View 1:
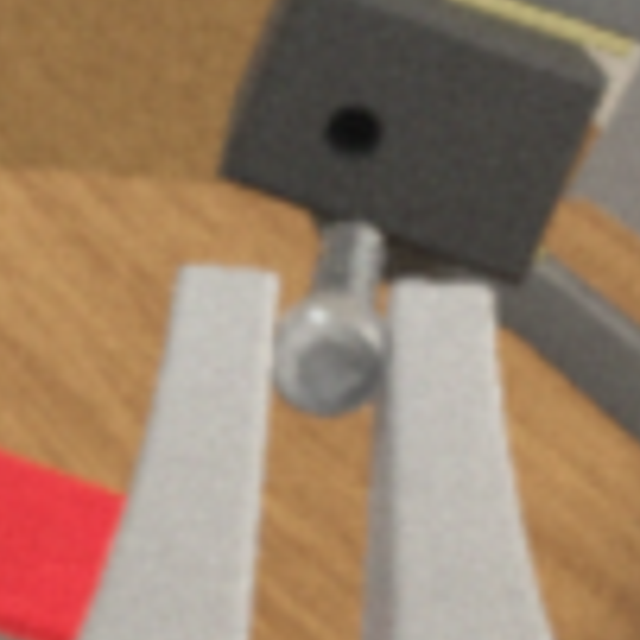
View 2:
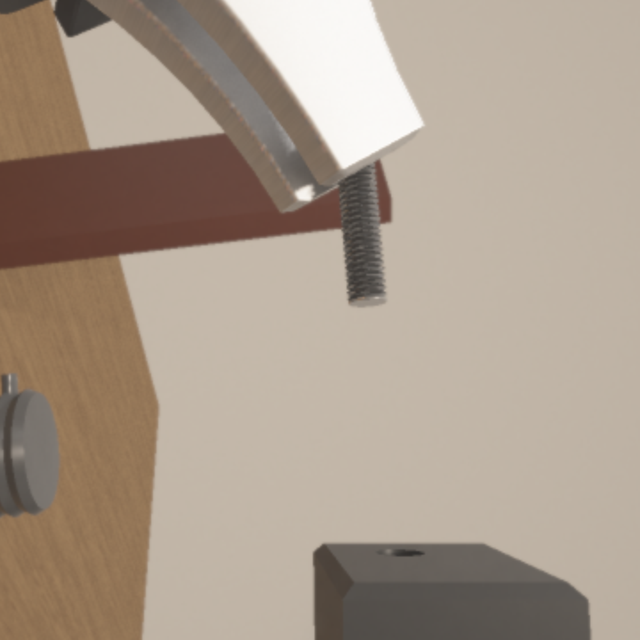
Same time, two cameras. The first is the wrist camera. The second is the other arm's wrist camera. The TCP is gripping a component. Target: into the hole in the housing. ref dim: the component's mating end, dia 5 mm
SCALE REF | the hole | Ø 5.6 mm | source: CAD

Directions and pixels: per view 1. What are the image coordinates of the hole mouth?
(354, 133)
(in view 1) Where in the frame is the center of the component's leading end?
(351, 251)
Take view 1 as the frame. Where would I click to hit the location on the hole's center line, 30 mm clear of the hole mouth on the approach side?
(364, 219)
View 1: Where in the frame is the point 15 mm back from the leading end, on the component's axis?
(338, 316)
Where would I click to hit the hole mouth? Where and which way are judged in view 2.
(400, 552)
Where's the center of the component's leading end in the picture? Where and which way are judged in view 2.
(367, 303)
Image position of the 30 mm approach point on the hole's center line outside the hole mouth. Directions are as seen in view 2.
(392, 297)
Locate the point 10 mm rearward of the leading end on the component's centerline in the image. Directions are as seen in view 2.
(360, 225)
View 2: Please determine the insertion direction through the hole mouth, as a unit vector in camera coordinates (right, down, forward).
[0.00, 0.98, -0.18]
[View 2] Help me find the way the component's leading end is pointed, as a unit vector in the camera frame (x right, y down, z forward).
[0.05, 0.97, -0.25]
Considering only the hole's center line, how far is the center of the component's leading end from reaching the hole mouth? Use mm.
29.3 mm
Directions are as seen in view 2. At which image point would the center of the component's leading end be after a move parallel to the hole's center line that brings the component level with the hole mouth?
(374, 552)
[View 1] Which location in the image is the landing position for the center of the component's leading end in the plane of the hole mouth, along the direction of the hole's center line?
(343, 162)
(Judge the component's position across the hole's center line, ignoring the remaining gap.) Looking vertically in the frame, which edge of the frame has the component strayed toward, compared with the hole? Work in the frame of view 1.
The bottom edge
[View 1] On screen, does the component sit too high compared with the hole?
No
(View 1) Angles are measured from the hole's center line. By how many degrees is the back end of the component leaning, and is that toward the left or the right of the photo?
5°, toward the left.
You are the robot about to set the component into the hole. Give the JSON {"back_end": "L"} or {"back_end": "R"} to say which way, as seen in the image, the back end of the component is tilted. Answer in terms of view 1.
{"back_end": "L"}
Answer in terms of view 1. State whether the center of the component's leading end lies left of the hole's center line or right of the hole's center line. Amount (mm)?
0.9 mm left
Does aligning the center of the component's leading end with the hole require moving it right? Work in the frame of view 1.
Yes
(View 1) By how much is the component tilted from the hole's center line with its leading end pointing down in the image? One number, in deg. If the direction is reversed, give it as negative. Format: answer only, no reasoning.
-1
